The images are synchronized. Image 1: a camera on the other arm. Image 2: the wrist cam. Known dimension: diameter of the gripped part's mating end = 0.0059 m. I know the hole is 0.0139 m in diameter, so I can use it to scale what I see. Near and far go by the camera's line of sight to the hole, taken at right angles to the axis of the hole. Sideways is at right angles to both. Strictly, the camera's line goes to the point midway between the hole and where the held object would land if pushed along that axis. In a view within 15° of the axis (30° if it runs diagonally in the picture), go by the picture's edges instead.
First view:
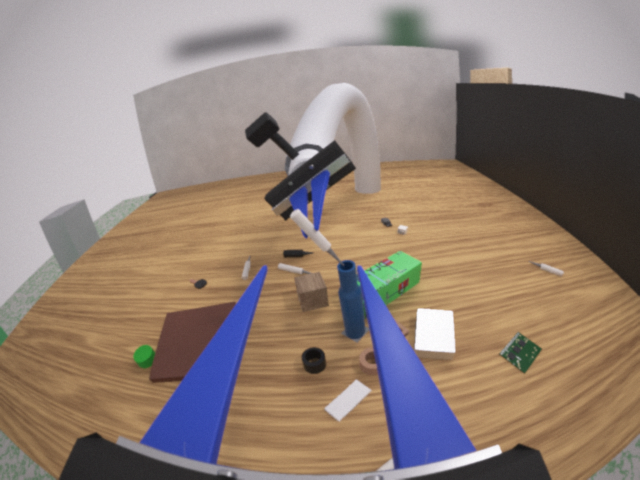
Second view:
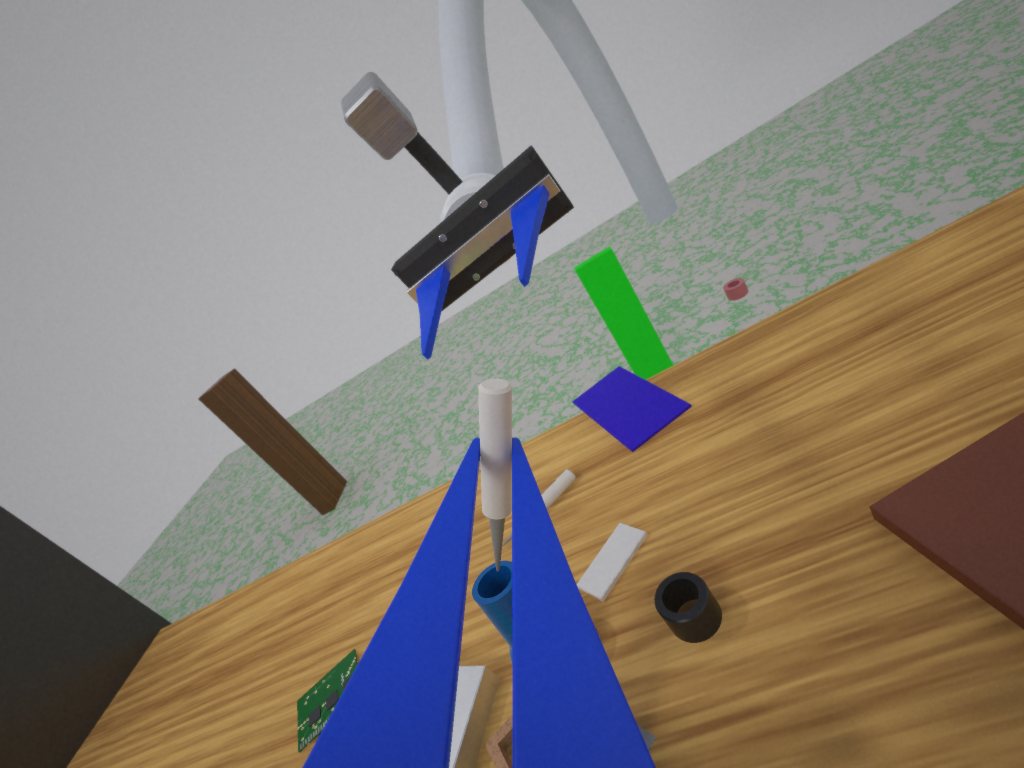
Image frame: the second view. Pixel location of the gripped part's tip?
(497, 570)
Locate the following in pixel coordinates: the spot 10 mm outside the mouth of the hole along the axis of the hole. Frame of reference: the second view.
(480, 562)
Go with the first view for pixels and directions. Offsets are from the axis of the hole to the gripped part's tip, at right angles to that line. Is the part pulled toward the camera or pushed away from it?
pulled
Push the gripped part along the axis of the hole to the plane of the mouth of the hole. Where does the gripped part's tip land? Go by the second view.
(501, 575)
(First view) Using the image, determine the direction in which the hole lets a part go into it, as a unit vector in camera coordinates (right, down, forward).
[0.17, 0.82, 0.55]
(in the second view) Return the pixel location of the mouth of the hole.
(494, 581)
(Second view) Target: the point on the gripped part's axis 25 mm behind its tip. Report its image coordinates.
(497, 514)
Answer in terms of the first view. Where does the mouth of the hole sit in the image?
(346, 265)
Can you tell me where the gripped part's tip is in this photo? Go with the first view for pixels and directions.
(343, 265)
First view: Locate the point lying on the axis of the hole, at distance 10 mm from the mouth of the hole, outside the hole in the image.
(345, 257)
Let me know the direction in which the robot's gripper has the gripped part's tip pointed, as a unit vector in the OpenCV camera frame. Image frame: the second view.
[0.00, 0.90, 0.43]
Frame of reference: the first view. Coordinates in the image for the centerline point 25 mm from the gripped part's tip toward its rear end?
(327, 248)
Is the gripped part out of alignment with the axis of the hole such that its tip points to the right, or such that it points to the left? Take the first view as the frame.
right
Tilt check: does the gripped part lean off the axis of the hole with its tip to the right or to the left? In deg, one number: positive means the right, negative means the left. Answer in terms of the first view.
28.3
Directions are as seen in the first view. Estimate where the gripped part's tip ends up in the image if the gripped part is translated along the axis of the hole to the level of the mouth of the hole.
(343, 267)
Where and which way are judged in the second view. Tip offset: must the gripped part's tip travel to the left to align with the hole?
yes
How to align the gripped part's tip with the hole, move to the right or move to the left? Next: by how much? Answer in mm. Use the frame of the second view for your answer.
3.3 mm left
